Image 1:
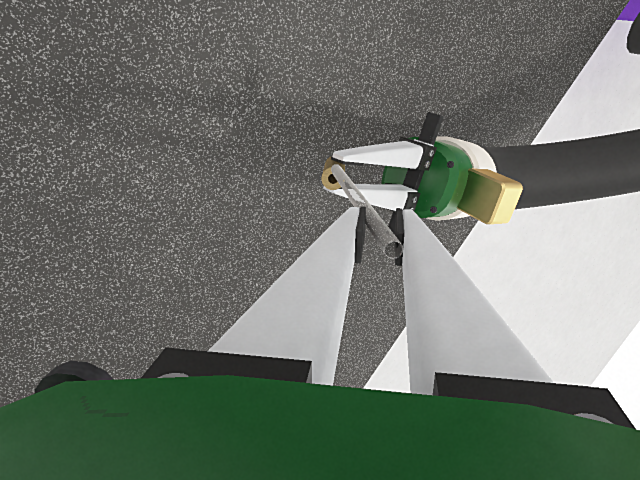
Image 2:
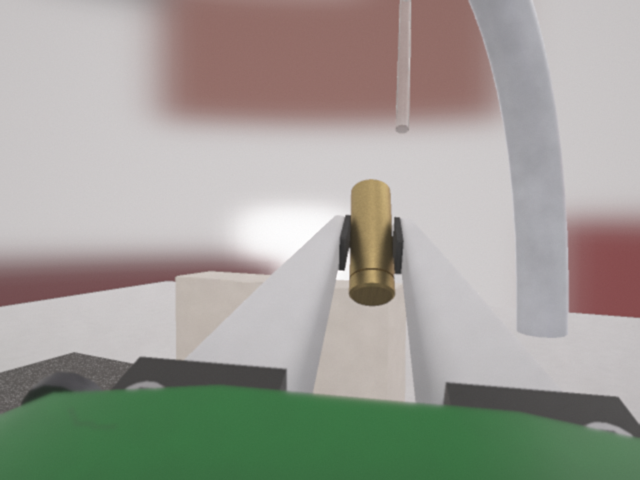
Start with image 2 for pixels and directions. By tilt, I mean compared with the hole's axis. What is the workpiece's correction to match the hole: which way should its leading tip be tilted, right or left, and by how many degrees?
Right, 4.0 degrees
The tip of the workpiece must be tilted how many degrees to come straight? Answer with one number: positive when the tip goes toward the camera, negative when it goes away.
+8.1°
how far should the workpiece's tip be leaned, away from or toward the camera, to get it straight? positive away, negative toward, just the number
-8.1°
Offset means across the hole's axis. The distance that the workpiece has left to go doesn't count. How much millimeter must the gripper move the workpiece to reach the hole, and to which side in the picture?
11.0 mm to the left
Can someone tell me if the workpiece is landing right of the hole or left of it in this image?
It's landing right of it.
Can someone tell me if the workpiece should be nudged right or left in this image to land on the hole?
It should be nudged left.
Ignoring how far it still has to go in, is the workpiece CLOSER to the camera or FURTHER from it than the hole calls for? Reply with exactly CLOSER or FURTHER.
FURTHER
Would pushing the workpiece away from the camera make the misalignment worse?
Yes
